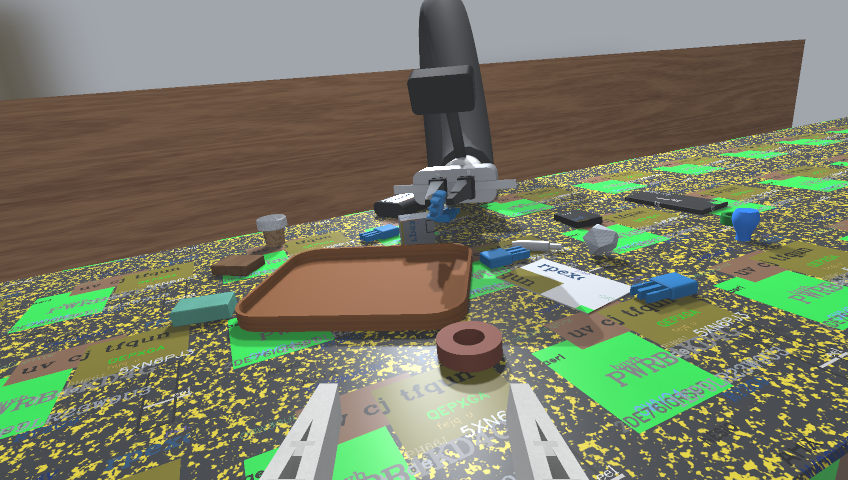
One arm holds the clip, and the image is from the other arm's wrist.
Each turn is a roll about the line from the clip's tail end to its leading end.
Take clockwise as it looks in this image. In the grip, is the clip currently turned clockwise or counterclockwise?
Clockwise
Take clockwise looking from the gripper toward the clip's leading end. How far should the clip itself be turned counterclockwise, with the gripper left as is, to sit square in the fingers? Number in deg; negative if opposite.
-15
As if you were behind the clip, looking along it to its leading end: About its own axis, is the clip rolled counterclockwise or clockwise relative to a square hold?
Counterclockwise
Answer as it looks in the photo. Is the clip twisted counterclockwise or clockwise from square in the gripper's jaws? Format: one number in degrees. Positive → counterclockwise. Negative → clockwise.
-15
